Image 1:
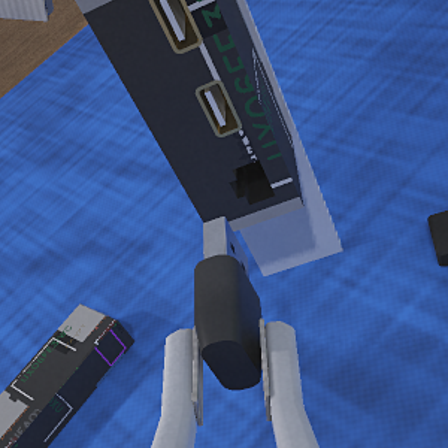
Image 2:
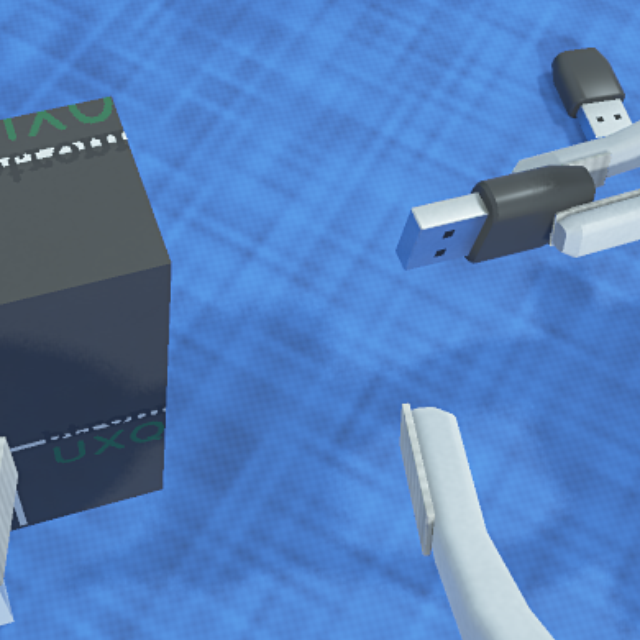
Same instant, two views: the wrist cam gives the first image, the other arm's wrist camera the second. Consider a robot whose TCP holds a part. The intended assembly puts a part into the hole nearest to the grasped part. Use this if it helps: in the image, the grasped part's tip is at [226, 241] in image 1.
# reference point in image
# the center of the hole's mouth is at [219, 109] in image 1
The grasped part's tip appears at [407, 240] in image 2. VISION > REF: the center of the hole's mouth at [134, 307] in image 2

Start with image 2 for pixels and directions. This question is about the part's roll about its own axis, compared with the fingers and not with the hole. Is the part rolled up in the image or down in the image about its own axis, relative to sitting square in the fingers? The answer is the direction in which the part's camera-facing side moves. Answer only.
down
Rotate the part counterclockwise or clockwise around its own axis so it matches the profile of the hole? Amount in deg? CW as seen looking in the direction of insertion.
0 deg
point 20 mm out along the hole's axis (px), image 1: [221, 159]
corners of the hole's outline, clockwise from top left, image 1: [198, 91], [218, 82], [239, 127], [219, 134]
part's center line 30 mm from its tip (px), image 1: [231, 363]
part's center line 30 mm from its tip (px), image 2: [571, 201]
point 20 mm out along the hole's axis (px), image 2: [253, 278]
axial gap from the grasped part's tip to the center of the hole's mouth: 46.8 mm
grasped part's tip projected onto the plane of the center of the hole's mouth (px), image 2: [134, 307]
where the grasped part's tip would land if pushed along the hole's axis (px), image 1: [218, 109]
